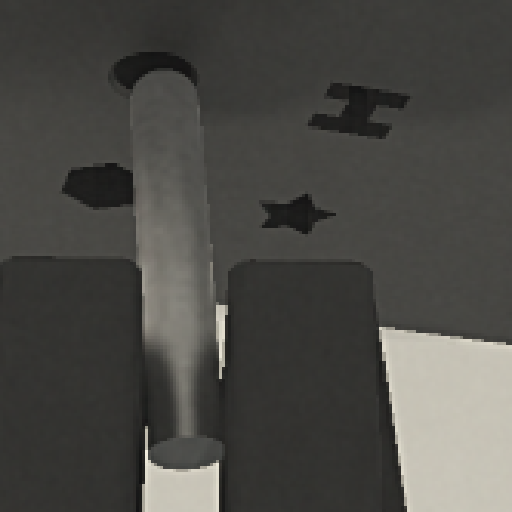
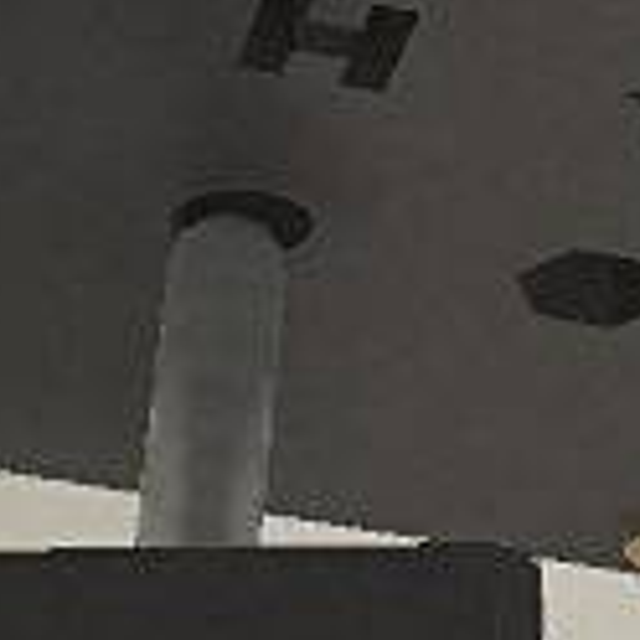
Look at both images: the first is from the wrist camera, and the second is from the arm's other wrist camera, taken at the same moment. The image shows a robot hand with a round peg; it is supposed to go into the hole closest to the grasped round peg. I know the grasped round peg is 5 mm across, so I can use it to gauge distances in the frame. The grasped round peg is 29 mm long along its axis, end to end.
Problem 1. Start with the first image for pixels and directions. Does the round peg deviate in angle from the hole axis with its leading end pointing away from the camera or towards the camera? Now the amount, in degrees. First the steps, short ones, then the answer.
If it were straight, the round peg would be seen about 55° from end-on
It's seen about 55° from end-on
Its back end leans 55 - 55 = 0°
=> 0°

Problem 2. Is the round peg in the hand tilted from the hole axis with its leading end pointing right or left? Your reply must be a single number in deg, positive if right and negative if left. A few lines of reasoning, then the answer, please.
Leading end at (162, 75)
20 mm back along its center line: (178, 327)
If it were straight, that would be at (155, 328)
The difference has a component of 23.1 px right
At about 15.35 px/mm, that's 23.1 / 15.35 = 1.5 mm
Its back end leans asin(1.5 / 20) = 4° that way, so its leading end points left
=> -4

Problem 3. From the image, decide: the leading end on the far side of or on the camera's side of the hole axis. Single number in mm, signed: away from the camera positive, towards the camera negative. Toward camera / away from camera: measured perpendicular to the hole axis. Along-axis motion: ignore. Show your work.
The first image: leading end at (162, 75), hole at (153, 77)
The second image: leading end at (232, 225), hole at (246, 229)
Let g be the gap along the axis, d the offset away from the first image's camera, and s the offset to the right in the first image
s ≈ 0.6 mm
In the first image it looks -0.2 mm out along the axis: 0.82 g + 0.57 d = -0.2
In the second image it looks -0.6 mm across the axis (right is positive): 1.0 d - 0.07 s = -0.6
Solving: g = 0.1 mm, d = -0.6 mm
=> -0.6
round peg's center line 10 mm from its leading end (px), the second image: (210, 426)
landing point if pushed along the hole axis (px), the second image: (232, 221)
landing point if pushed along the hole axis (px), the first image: (162, 73)

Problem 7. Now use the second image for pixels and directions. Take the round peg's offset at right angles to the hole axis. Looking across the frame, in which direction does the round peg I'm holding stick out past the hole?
To the left.
